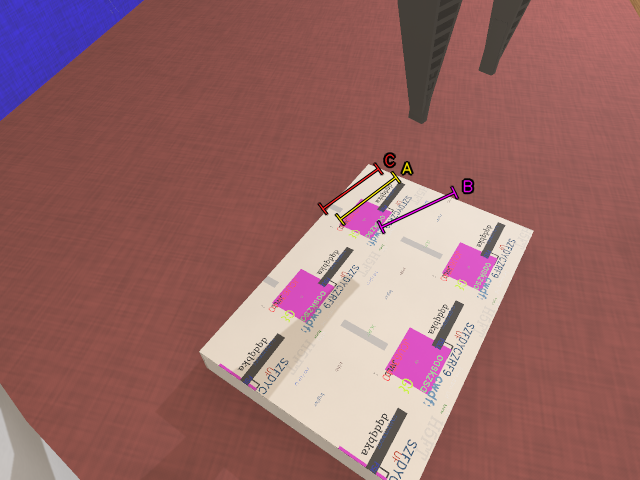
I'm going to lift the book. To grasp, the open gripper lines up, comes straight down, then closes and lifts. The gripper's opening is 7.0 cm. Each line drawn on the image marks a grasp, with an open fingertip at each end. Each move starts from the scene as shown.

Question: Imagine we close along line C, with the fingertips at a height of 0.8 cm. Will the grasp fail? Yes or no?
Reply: Yes

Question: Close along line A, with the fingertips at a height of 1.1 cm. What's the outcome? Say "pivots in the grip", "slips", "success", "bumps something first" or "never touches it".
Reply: bumps something first
